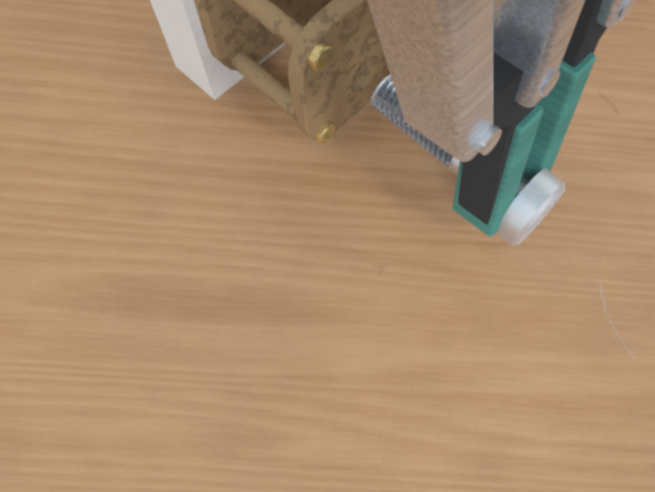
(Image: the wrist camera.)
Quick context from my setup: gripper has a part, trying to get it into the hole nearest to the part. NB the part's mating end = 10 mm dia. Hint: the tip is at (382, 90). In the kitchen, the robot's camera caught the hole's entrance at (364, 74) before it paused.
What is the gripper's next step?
It's lined up and straight, so slide it straight in.
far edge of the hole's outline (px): (371, 79)
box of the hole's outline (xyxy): [350, 55, 378, 92]
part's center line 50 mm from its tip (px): (537, 214)
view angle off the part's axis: 68 degrees
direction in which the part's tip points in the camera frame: [-0.74, -0.65, 0.17]
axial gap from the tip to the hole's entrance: 6.5 mm
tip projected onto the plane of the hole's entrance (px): (364, 74)
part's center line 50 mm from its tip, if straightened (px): (537, 214)
